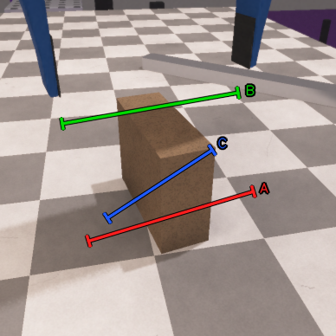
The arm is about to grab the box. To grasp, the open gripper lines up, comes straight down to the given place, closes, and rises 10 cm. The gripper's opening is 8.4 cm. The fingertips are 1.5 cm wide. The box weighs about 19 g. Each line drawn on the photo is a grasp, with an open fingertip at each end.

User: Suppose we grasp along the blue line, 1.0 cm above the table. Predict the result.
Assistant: It's held firmly, and lifts cleanly.
